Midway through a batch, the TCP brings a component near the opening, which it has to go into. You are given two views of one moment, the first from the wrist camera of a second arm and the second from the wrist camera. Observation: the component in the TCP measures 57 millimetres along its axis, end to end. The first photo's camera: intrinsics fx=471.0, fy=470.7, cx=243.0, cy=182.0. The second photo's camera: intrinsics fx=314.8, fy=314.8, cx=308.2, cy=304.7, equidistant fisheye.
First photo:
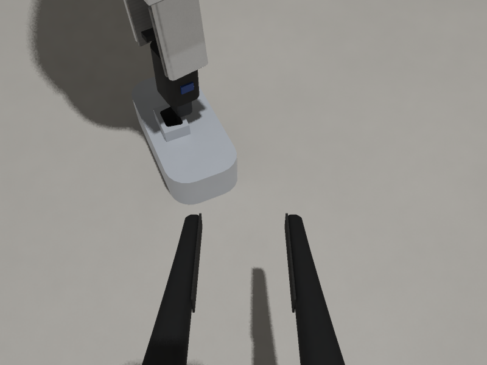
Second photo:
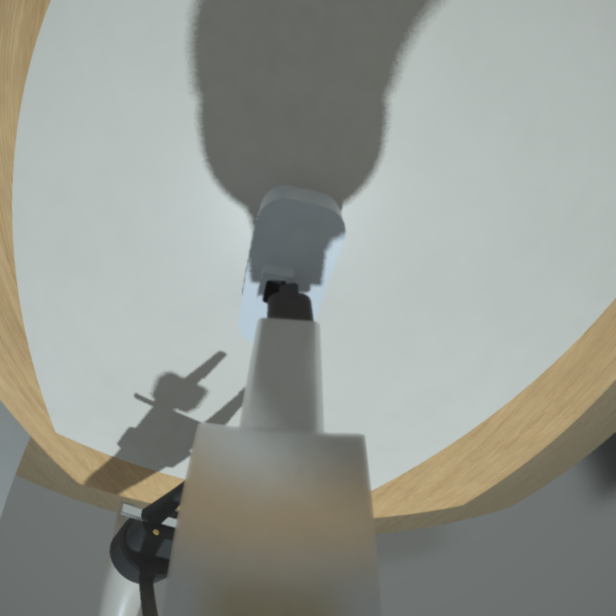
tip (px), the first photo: [180, 109]
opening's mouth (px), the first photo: [170, 116]
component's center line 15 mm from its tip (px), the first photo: [177, 87]
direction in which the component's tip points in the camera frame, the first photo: [-0.03, 0.60, 0.80]
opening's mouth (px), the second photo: [273, 292]
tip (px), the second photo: [288, 293]
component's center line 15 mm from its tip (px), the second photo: [289, 316]
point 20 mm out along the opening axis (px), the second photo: [271, 323]
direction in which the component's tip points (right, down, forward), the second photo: [-0.08, -0.63, 0.77]
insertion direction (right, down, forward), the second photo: [-0.04, -0.62, 0.78]
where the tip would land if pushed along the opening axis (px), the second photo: [288, 292]
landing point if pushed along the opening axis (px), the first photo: [180, 110]

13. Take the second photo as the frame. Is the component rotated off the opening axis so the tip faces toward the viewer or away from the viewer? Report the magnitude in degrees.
toward, 0.9 degrees

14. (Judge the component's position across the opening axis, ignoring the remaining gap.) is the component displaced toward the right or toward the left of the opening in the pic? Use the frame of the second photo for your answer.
toward the right

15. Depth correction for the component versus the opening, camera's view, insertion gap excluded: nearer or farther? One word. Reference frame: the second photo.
farther

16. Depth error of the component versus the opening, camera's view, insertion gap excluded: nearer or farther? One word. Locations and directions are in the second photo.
nearer

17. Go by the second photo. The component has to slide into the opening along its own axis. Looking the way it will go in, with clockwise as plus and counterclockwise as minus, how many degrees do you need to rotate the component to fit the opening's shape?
+9.6°

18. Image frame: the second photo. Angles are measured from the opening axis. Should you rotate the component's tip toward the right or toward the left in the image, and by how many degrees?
Toward the right, 2.4°

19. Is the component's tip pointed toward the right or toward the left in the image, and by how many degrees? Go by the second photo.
Toward the left, 2.4°

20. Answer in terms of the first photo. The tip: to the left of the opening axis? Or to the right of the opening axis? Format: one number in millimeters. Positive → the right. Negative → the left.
5.4

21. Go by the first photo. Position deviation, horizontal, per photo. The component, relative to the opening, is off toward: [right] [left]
Right
